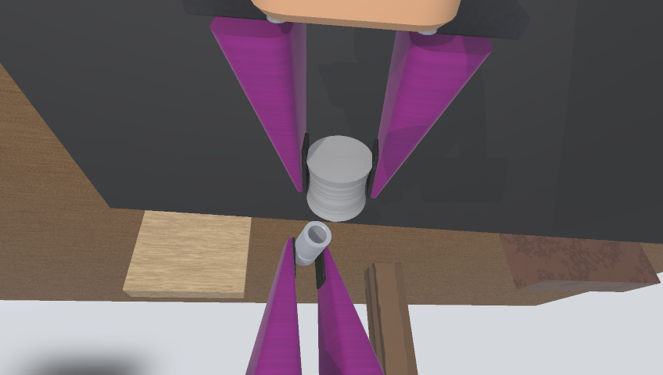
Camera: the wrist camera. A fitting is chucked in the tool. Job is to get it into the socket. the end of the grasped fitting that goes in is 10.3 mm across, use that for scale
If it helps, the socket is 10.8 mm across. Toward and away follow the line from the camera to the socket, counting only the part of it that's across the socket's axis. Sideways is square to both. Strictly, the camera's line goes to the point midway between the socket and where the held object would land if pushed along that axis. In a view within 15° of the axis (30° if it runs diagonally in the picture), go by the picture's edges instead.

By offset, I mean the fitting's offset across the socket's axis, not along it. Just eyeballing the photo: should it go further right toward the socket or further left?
It should go further left.
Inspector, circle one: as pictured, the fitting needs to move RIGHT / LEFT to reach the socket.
Left
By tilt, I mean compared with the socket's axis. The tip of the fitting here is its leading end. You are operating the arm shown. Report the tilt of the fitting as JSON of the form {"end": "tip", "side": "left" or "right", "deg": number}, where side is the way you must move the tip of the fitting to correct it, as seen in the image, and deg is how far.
{"end": "tip", "side": "left", "deg": 19}
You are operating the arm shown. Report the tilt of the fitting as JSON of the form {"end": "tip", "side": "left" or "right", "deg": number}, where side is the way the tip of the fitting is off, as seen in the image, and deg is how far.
{"end": "tip", "side": "right", "deg": 19}
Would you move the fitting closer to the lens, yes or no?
Yes
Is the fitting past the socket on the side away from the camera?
Yes
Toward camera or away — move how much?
2.3 mm toward the camera.
